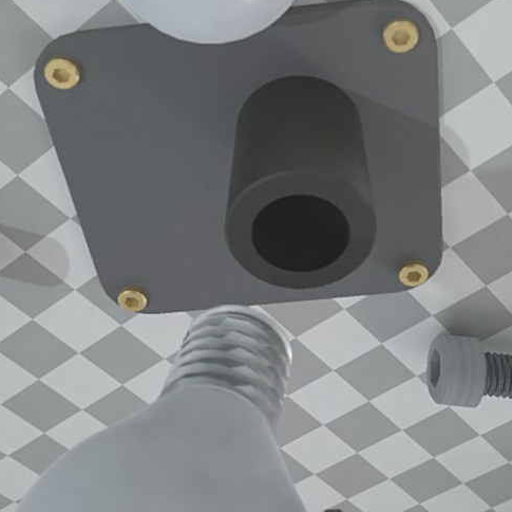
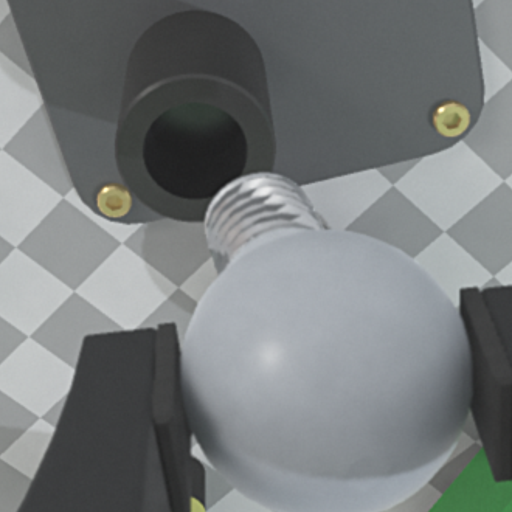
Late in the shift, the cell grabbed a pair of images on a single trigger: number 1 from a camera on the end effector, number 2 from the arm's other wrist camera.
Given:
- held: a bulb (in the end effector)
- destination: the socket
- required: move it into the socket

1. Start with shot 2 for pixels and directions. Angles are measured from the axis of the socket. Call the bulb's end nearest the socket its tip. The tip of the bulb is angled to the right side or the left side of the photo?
It is angled to the left side.

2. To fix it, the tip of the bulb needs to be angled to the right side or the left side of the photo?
It needs to be angled to the right side.

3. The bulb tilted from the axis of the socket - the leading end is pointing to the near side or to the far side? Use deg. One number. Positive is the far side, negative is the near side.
-4

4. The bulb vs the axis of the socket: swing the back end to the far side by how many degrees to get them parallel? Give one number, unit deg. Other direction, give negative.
-4

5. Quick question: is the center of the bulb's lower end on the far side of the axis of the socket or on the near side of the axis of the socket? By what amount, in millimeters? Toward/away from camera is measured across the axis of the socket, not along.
Near side, 0.2 mm
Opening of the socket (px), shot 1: (300, 234)
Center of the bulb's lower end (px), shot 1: (239, 345)
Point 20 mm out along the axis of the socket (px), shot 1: (302, 356)
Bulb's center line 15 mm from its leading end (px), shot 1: (201, 462)
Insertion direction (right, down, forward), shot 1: [0.00, -0.51, 0.86]
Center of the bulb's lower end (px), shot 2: (256, 219)
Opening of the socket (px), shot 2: (195, 152)
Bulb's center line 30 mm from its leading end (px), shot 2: (333, 396)
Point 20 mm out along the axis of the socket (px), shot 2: (194, 229)
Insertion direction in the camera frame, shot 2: [0.00, -0.52, 0.86]
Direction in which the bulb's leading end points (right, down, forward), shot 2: [-0.18, -0.56, 0.81]
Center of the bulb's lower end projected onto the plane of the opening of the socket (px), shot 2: (250, 147)
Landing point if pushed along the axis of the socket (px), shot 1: (248, 232)

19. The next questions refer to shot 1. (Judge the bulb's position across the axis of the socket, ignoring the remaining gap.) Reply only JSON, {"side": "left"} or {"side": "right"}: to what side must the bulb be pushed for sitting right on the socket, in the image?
{"side": "right"}

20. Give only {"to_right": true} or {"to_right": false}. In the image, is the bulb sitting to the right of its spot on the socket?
{"to_right": false}
